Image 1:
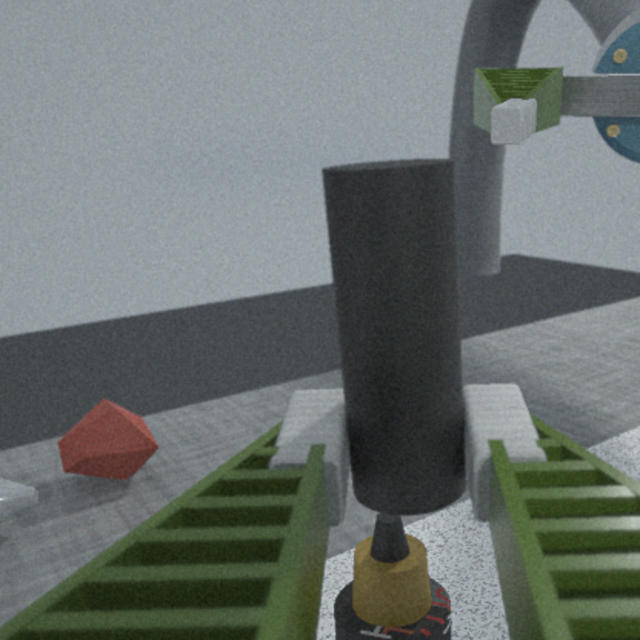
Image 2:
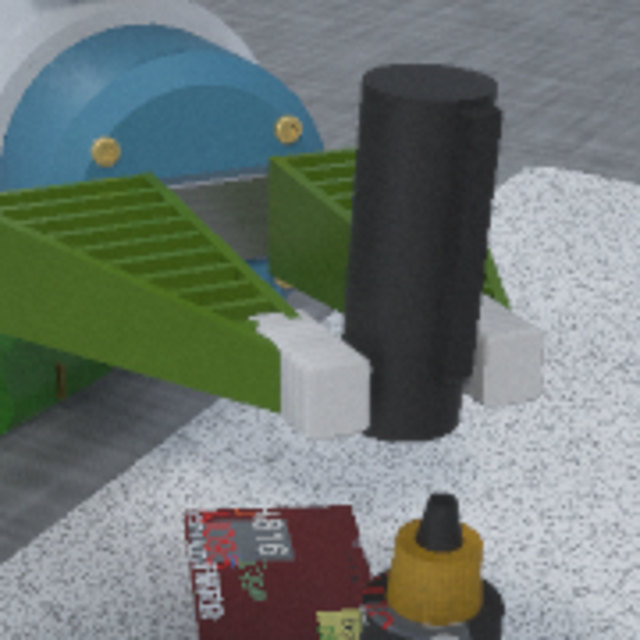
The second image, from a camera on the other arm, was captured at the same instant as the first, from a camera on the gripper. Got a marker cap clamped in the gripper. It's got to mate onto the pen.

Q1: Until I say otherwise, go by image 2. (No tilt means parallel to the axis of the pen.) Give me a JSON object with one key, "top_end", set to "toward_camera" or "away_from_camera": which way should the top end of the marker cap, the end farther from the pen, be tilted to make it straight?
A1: {"top_end": "toward_camera"}

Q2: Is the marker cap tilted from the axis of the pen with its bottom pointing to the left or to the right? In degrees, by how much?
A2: 1° left

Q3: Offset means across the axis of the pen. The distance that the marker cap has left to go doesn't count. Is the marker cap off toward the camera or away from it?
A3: away

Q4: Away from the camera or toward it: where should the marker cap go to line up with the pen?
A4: Toward it
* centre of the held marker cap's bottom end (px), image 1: (409, 486)
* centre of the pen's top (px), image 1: (388, 516)
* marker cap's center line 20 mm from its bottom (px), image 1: (401, 364)
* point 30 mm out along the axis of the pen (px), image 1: (381, 347)
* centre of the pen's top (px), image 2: (442, 499)
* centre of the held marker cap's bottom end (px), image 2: (398, 416)
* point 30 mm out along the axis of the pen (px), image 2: (461, 306)
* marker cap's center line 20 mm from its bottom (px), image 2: (410, 284)
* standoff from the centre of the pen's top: 10 mm
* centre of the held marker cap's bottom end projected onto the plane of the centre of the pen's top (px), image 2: (393, 476)
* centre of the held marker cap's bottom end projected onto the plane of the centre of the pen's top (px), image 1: (411, 543)

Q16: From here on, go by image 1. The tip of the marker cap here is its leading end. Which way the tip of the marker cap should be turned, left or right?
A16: It should be turned to the left.

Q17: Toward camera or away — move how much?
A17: 8 mm away from the camera.

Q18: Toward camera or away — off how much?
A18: 8 mm toward the camera.
